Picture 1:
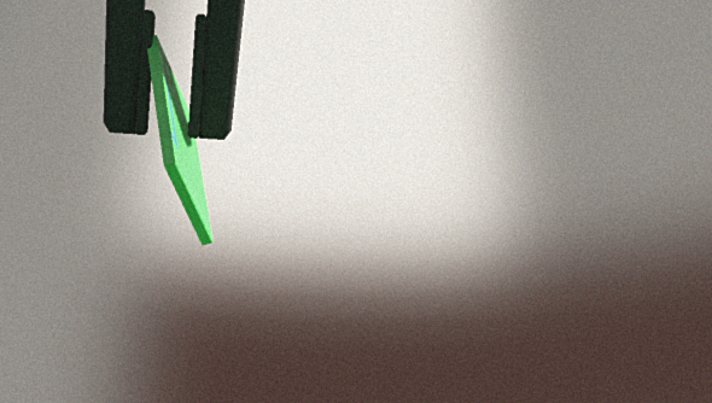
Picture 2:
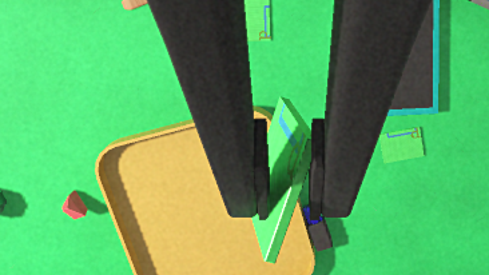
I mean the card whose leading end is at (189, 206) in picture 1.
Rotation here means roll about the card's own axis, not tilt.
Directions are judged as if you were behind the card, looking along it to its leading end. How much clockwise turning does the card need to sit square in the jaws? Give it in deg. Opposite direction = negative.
-19
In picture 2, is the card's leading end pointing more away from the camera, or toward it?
away
